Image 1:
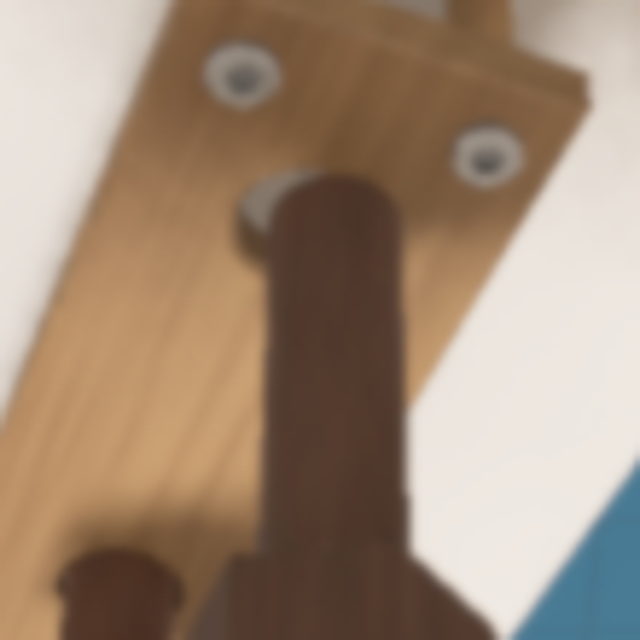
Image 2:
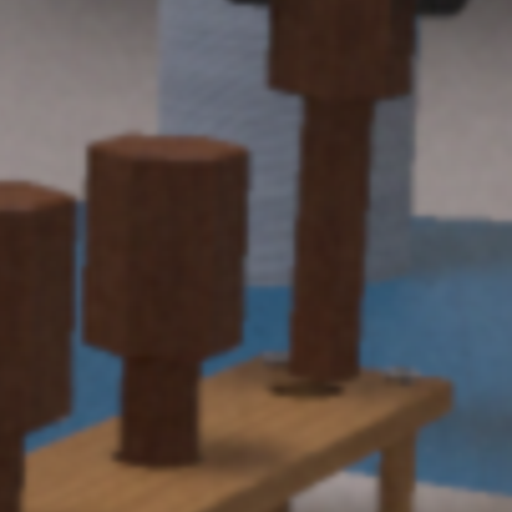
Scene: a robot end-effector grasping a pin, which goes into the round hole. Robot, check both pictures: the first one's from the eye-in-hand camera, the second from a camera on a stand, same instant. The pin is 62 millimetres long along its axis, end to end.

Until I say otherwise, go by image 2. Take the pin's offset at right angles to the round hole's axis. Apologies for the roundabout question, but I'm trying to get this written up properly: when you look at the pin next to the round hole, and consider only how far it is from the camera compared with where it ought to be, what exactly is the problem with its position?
It's too far from the camera
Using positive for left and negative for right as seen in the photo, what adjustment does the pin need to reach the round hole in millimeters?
+2.4 mm
